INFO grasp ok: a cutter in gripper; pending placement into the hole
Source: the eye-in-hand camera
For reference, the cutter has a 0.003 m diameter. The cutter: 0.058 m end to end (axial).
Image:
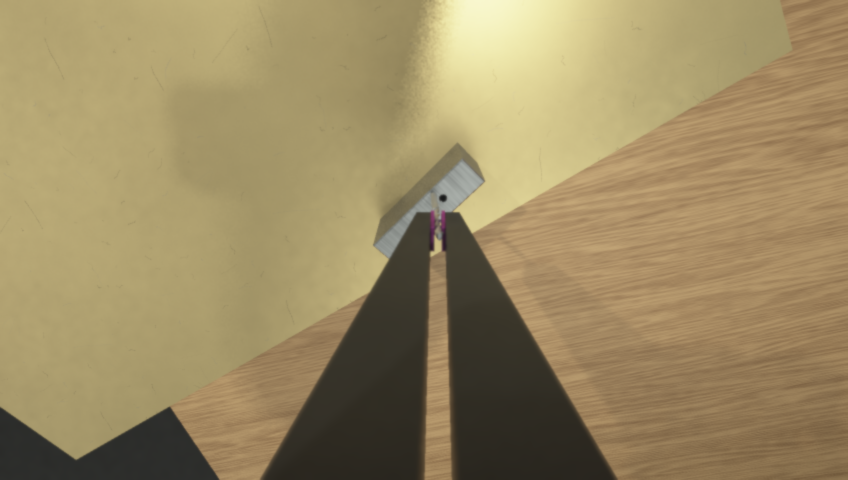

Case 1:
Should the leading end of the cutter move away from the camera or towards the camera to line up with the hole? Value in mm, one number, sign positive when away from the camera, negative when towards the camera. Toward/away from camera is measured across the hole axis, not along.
2.3
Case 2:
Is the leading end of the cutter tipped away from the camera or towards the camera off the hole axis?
away
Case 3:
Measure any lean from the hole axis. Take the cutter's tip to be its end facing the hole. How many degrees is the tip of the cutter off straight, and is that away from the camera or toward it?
4°, away from the camera
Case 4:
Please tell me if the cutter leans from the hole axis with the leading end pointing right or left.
left
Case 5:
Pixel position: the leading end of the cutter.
[433, 195]
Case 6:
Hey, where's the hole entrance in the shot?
[443, 198]
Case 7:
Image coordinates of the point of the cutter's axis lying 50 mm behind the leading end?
[438, 229]
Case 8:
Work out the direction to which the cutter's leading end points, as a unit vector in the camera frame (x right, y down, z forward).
[-0.02, -0.36, 0.93]
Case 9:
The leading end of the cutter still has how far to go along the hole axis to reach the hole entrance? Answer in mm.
1.1 mm
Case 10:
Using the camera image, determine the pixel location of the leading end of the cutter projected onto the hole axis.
[443, 199]
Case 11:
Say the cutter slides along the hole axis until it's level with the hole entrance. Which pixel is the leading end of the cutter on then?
[433, 194]
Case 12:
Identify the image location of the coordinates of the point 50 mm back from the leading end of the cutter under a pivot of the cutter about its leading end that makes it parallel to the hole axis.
[435, 237]
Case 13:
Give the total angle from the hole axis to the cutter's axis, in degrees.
4°
